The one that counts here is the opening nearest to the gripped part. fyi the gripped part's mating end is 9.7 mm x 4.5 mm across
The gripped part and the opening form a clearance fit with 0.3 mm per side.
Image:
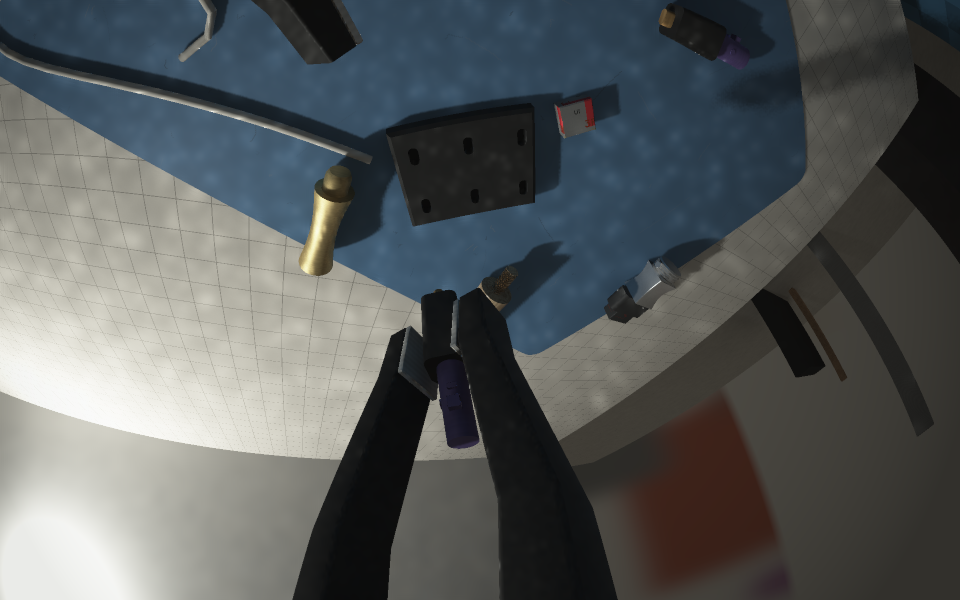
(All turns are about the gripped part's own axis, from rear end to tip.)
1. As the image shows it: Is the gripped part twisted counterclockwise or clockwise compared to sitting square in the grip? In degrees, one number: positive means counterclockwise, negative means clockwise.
-26
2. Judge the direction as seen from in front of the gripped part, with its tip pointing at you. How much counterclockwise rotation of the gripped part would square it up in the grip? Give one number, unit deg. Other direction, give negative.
-26
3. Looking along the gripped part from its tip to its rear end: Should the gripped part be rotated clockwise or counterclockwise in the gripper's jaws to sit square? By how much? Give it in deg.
clockwise, 26°
